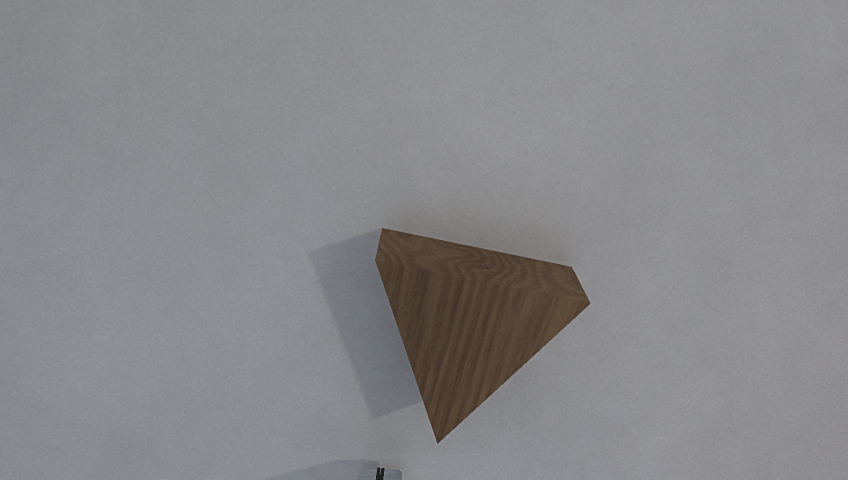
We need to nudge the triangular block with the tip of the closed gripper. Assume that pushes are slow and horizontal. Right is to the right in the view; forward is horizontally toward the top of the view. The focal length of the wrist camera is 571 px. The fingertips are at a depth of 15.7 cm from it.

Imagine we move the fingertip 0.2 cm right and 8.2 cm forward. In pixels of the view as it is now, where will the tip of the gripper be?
[380, 192]

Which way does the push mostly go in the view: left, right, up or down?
up

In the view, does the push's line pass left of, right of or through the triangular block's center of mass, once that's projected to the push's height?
Left of it

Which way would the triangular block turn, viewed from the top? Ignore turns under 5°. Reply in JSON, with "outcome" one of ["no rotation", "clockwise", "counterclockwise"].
{"outcome": "clockwise"}
